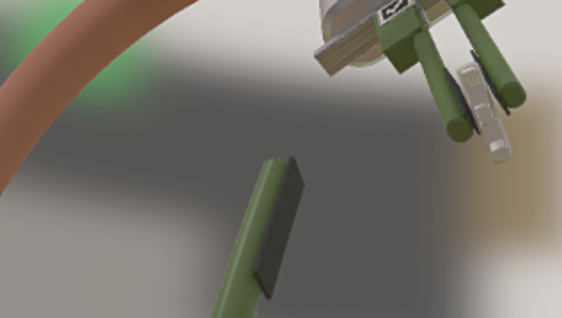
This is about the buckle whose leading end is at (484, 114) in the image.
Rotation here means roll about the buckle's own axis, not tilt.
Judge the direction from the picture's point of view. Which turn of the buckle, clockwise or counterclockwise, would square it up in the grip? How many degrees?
counterclockwise, 12 deg

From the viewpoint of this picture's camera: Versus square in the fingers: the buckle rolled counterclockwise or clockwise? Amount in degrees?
clockwise, 12 deg

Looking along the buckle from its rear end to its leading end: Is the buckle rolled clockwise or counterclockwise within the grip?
counterclockwise

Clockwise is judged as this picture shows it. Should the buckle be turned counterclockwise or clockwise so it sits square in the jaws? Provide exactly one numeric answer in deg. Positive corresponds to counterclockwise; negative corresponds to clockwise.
12
